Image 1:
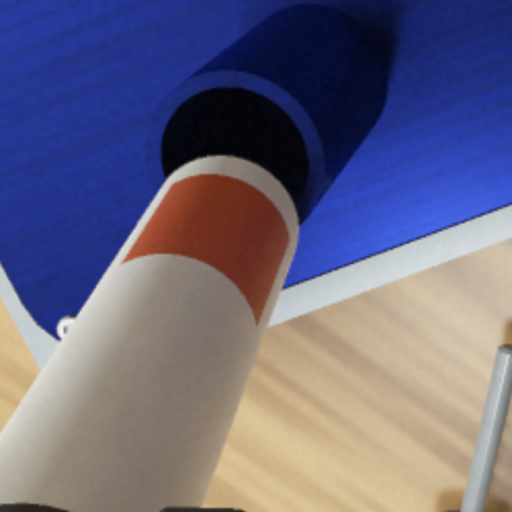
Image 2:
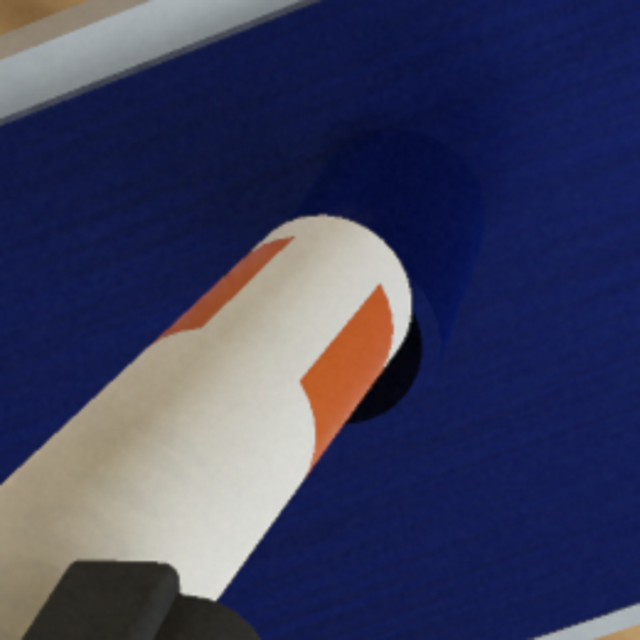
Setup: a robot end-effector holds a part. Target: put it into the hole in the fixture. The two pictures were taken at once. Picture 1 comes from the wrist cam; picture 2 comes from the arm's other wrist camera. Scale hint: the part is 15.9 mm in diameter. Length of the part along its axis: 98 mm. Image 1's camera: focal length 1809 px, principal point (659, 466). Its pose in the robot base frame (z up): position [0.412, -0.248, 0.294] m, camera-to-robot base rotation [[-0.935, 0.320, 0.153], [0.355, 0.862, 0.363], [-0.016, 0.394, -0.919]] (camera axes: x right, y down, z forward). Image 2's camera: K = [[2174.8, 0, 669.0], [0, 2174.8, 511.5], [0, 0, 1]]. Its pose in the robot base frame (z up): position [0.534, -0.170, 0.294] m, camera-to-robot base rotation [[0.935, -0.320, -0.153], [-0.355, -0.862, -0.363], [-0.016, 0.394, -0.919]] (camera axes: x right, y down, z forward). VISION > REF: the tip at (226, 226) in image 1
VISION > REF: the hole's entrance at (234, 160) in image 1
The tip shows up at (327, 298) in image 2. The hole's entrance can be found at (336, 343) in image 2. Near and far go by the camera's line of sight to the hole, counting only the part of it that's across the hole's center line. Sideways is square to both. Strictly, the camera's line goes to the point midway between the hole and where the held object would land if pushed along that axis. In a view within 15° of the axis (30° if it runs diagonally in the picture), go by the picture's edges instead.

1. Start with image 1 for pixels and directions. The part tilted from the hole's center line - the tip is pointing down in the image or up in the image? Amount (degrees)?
up, 1°
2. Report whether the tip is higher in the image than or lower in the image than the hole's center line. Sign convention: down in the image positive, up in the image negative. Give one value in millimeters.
6.1
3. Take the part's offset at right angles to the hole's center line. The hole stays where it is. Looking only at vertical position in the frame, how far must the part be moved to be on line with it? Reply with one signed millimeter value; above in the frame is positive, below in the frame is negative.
+6.1 mm
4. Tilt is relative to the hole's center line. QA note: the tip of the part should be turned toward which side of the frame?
Right
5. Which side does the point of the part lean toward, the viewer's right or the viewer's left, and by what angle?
The viewer's left, 5°
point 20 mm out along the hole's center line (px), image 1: (189, 207)
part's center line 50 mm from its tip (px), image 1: (141, 394)
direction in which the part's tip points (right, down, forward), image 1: [-0.07, -0.41, 0.91]
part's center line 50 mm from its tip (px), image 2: (155, 494)
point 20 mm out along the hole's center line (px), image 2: (300, 416)
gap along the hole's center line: 5.1 mm
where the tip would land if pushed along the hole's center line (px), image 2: (336, 282)
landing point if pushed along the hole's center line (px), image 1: (236, 214)
